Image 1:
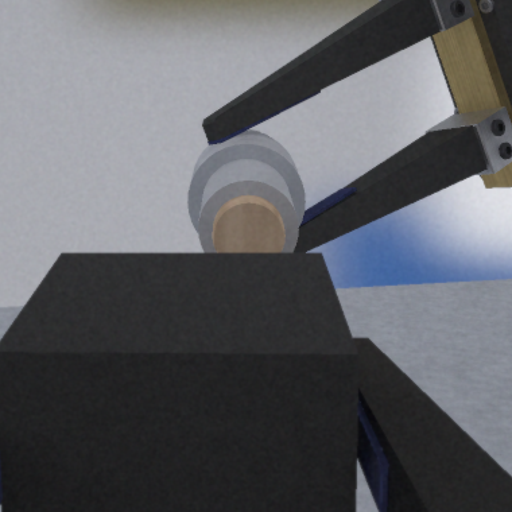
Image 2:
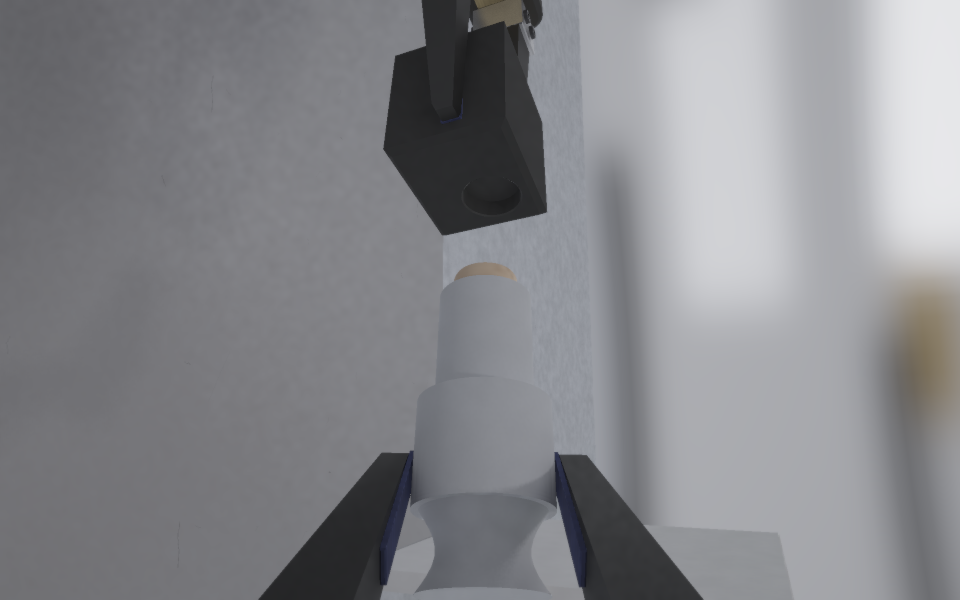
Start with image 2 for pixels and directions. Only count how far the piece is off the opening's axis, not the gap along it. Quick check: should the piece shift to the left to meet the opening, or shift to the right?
It should shift to the right.

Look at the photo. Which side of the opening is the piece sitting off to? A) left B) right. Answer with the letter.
A

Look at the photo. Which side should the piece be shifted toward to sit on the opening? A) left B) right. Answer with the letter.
B

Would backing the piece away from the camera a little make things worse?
No

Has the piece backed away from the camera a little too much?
No
